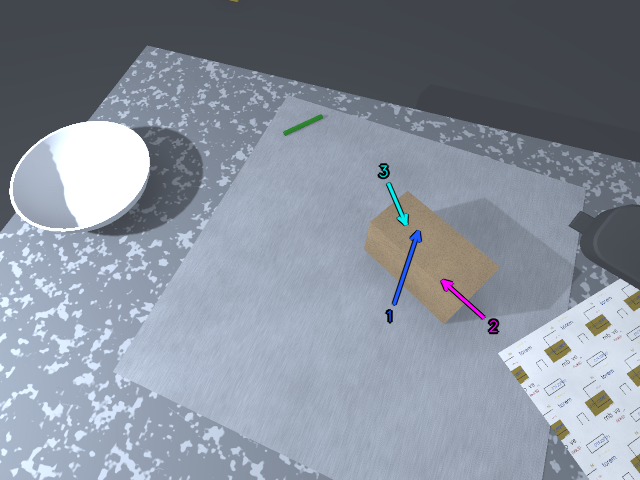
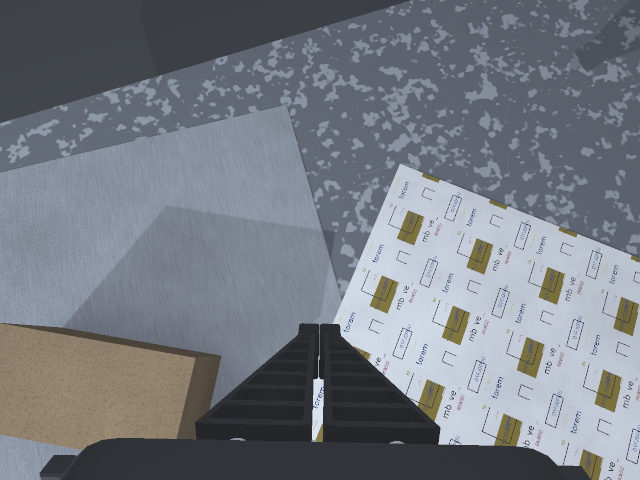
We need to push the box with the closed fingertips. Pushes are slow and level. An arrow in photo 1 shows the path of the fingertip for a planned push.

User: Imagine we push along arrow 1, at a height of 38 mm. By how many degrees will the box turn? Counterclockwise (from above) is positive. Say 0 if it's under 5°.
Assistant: -32

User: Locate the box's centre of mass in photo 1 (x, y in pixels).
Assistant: [425, 257]
